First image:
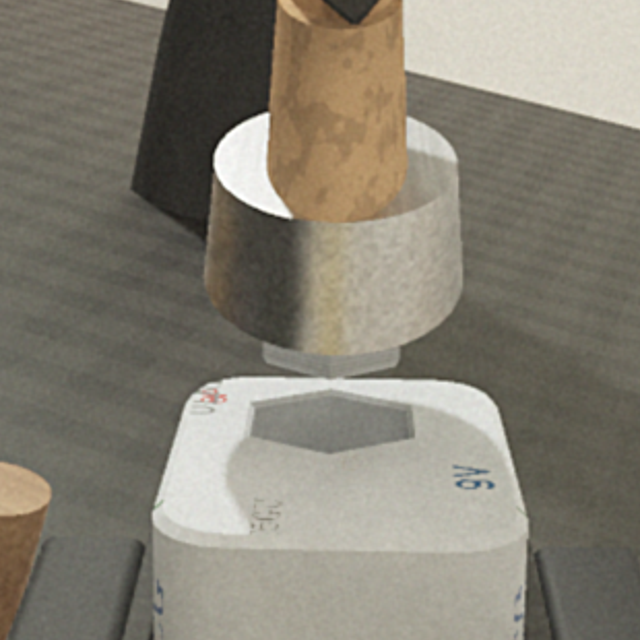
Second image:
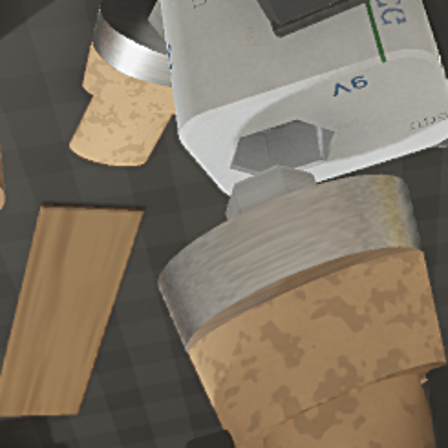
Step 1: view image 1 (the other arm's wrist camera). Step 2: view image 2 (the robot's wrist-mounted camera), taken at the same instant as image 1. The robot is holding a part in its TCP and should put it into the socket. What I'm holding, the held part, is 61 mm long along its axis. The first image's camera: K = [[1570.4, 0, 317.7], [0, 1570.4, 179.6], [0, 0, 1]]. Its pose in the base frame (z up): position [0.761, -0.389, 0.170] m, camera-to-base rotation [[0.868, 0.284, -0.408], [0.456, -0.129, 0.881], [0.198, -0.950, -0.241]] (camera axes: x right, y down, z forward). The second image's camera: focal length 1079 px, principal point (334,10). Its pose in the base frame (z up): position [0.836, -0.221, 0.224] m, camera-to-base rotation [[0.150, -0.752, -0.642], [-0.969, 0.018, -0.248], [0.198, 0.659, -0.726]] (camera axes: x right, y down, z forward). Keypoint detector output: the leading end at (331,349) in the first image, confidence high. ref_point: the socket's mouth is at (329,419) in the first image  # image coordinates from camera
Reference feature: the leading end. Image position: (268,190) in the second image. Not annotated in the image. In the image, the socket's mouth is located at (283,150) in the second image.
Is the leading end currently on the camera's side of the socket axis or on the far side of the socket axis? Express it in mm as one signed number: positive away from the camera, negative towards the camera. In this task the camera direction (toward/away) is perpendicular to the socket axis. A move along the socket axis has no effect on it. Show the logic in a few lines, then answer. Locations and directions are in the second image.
The second image: leading end at (268,190), socket at (283,150)
The first image: leading end at (331,349), socket at (329,419)
Let g be the gap along the axis, d the offset away from the second image's camera, and s the offset to the right in the second image
s ≈ -3.7 mm
In the second image it looks 5.6 mm out along the axis: 0.88 g + 0.48 d + 0.01 s = 5.6
In the first image it looks 0.0 mm across the axis (right is positive): -0.97 d - 0.22 s = 0.0
Solving: g = 5.9 mm, d = 0.8 mm
=> 0.8

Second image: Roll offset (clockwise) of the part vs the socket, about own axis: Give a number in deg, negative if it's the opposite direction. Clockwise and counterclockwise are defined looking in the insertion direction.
0

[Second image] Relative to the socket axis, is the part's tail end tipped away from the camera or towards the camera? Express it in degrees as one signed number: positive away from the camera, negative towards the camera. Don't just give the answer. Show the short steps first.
If it were straight, the part would be seen about 63° from end-on
It's seen about 61° from end-on
Its tail end leans 63 - 61 = 2° towards the camera, so its leading end points away from the camera
=> -2

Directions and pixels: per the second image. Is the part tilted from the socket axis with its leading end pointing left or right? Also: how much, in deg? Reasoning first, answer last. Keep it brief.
Leading end at (268,190)
30 mm back along its center line: (326,366)
If it were straight, that would be at (303,375)
The difference has a component of 24.7 px right
At about 7.04 px/mm, that's 24.7 / 7.04 = 3.5 mm
Its tail end leans asin(3.5 / 30) = 7° that way, so its leading end points left
=> 7° left
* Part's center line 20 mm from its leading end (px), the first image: (336,158)
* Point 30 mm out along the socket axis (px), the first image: (334,118)
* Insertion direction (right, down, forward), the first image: [-0.01, 0.98, 0.19]
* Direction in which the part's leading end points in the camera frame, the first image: [-0.02, 0.95, 0.31]
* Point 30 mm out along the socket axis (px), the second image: (319,328)
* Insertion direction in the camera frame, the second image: [-0.20, -0.79, 0.58]
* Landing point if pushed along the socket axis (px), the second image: (262,157)
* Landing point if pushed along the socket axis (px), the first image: (330,406)

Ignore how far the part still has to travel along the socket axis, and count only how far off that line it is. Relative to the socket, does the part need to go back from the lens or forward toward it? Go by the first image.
Forward toward the lens, 3.7 mm.

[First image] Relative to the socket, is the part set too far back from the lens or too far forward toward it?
Too far back from the lens, 3.7 mm.

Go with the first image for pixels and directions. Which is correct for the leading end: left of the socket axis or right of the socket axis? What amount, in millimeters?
0.0 mm
